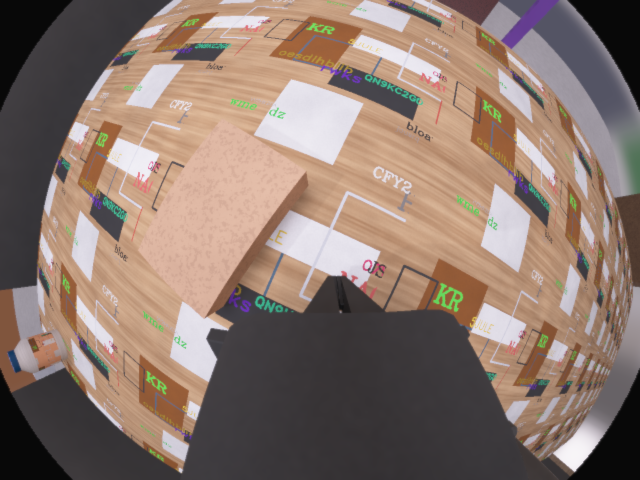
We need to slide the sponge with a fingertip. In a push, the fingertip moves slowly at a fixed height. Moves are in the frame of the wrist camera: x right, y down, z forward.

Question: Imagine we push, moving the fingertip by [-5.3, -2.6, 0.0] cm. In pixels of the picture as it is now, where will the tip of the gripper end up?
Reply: [236, 228]

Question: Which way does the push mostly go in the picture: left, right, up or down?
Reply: left

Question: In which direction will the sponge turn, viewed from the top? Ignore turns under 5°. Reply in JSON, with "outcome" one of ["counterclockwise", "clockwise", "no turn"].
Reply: {"outcome": "no turn"}

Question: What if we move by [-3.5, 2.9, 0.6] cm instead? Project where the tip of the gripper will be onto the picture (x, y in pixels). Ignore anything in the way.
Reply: [273, 324]
